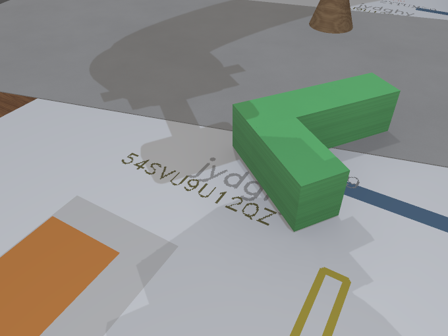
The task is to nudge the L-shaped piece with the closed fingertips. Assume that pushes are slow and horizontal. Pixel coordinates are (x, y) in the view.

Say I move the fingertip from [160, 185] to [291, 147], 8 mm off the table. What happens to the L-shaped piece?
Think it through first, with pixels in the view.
In the view, it goes mostly right.
The center of mass is at [310, 133]. Projected to the push's height, it's at [308, 142].
The push's line passes through the center of mass.
Pushing right, through the center of mass, slides it with almost no turn.
Answer: It slides along with almost no turn.
